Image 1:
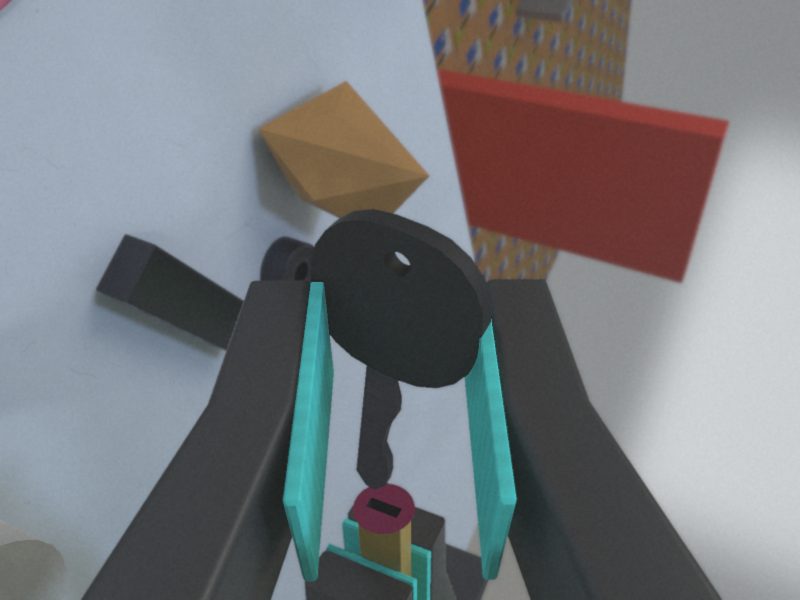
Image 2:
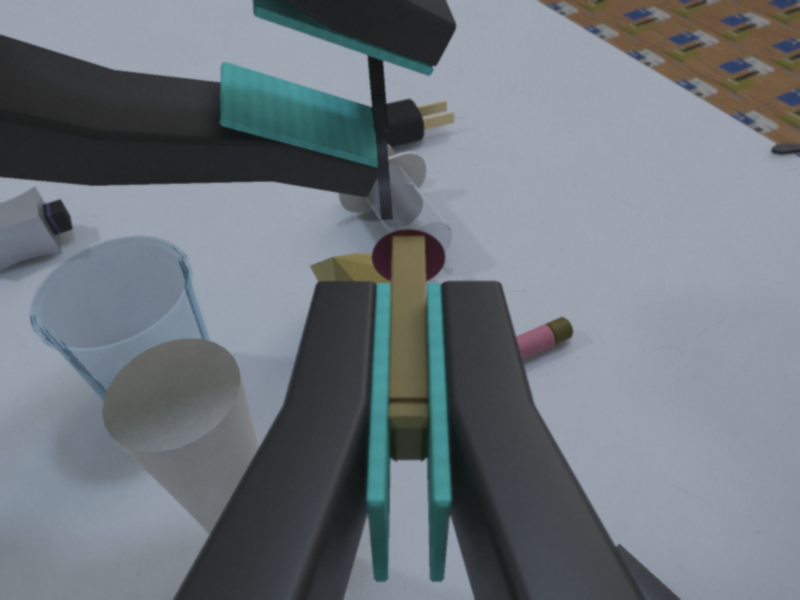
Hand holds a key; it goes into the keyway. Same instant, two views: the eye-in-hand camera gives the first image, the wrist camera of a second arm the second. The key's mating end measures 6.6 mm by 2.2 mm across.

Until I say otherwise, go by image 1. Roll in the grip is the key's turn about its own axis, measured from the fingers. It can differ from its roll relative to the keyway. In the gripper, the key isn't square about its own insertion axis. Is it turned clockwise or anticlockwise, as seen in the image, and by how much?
clockwise, 28°
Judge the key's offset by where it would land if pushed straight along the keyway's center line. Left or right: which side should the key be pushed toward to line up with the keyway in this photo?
right
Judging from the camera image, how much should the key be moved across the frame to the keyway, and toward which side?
1.9 mm toward the right
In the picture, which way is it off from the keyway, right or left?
left
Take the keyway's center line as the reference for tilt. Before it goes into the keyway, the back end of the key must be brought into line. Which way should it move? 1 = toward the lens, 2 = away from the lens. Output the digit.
2
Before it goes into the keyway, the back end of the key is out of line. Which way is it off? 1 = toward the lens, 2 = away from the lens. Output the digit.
1
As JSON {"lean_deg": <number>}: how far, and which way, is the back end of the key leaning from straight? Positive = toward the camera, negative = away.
{"lean_deg": 8}
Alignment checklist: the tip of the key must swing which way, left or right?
right
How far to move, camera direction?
3.5 mm away from the camera.
